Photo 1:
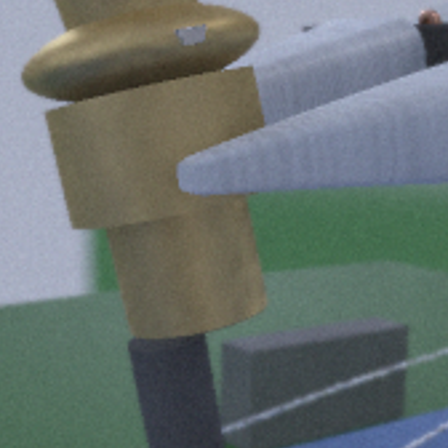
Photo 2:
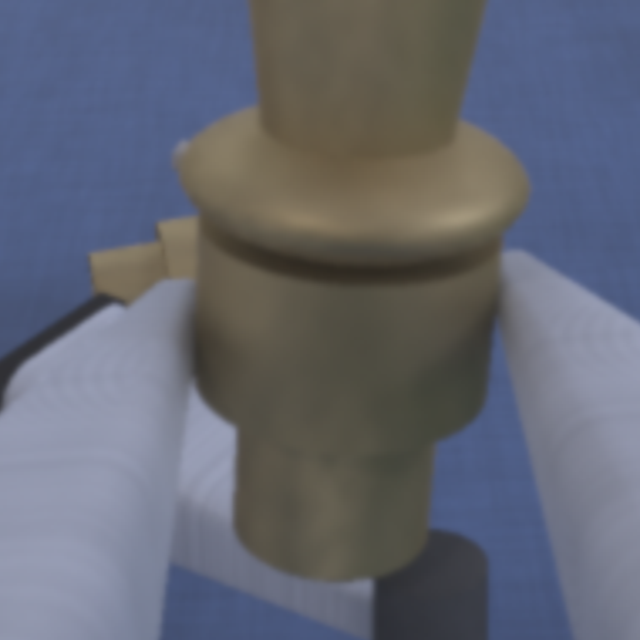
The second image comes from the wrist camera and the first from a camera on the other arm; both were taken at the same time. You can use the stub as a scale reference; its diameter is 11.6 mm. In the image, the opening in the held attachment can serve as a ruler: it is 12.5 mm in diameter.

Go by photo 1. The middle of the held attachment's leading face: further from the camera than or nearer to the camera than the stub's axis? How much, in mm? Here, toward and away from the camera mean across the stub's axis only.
Nearer, 8.4 mm

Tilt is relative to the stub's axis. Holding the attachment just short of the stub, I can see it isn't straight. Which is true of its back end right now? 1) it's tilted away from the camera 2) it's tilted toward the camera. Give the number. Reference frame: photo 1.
1

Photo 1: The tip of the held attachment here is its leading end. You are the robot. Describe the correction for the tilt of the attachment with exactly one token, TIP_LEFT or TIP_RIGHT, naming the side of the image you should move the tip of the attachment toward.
TIP_LEFT

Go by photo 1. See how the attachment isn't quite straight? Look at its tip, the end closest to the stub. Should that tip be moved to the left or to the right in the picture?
Left
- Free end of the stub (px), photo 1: [166, 337]
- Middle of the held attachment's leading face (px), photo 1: [199, 317]
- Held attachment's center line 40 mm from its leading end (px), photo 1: [134, 27]
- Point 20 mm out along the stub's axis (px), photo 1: [140, 204]
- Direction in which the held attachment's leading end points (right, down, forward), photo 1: [0.21, 0.92, 0.32]
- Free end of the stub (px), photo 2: [430, 562]
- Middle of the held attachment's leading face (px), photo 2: [330, 524]
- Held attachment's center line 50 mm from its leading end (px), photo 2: [364, 29]
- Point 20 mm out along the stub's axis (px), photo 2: [431, 380]
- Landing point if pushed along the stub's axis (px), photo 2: [330, 565]
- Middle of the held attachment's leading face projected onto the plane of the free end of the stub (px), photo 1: [204, 349]

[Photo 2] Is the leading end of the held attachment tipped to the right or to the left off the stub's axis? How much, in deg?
Left, 4°
